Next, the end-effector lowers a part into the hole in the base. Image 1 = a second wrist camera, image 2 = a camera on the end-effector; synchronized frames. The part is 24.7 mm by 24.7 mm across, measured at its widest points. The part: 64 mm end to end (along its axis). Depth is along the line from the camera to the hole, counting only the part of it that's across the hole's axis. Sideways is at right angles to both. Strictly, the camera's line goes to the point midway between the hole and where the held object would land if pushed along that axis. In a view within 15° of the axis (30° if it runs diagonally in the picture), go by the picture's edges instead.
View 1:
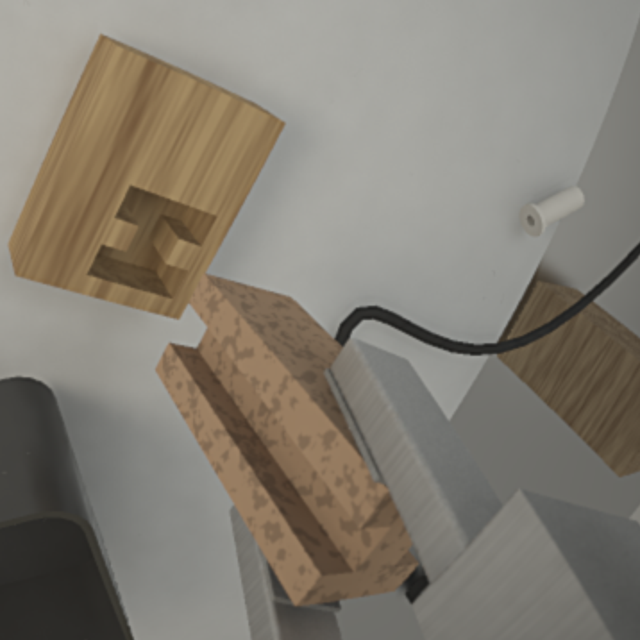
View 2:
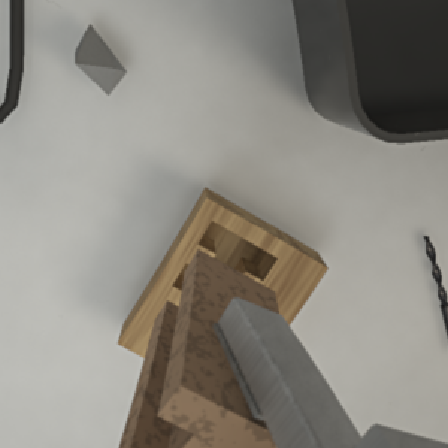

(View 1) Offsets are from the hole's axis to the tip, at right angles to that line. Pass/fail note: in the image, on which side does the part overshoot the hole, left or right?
Right
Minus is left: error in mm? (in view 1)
3.0 mm
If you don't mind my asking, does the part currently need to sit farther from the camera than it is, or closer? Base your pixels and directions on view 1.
closer
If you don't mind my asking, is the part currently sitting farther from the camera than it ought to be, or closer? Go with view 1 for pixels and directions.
farther
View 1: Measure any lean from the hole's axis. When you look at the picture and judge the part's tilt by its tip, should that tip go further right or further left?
The tip should go further right.
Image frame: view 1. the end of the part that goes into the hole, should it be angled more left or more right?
right
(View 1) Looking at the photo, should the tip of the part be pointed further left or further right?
It should be pointed further right.
